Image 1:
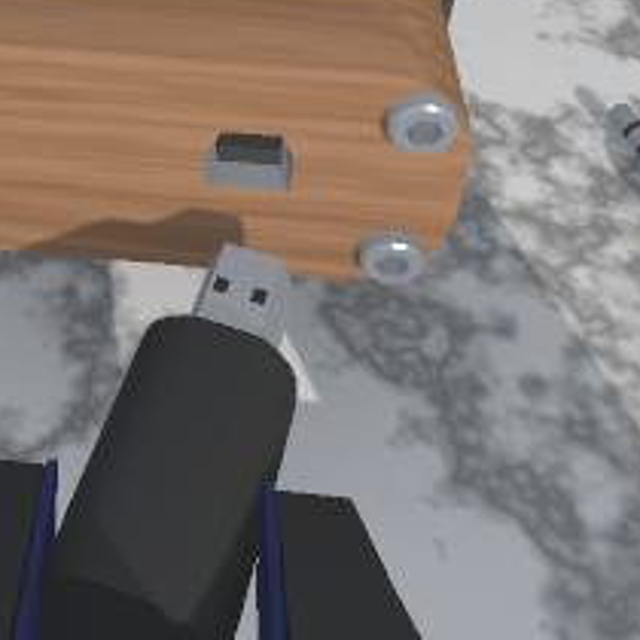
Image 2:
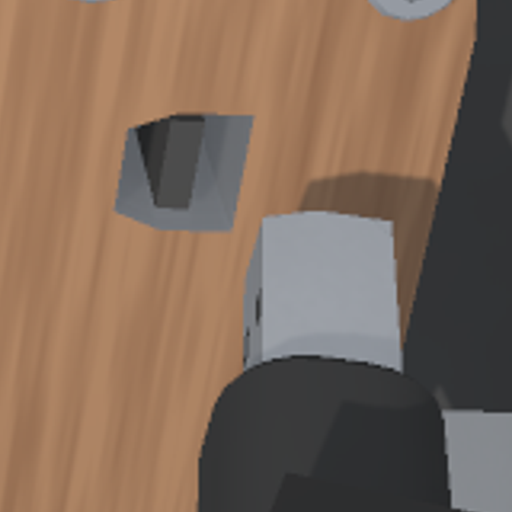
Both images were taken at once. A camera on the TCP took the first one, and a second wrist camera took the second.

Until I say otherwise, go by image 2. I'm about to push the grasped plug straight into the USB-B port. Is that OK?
No. Swing the grasped plug's back end 15° right and 10° to the near side, pivoting on its tip. Move the grasped plug 6 mm left and 2 mm to the near side. Then guide it straight in.
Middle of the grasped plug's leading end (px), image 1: (251, 278)
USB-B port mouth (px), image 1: (249, 161)
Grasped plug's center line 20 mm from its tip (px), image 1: (192, 446)
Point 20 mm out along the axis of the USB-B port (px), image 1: (251, 341)
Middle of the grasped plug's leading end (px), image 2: (314, 255)
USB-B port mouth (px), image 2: (182, 172)
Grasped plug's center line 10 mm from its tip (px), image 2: (318, 402)
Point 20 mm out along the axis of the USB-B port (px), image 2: (245, 391)
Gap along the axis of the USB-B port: 9 mm
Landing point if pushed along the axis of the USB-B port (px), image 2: (281, 168)
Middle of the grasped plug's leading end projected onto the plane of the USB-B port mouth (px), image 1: (250, 204)
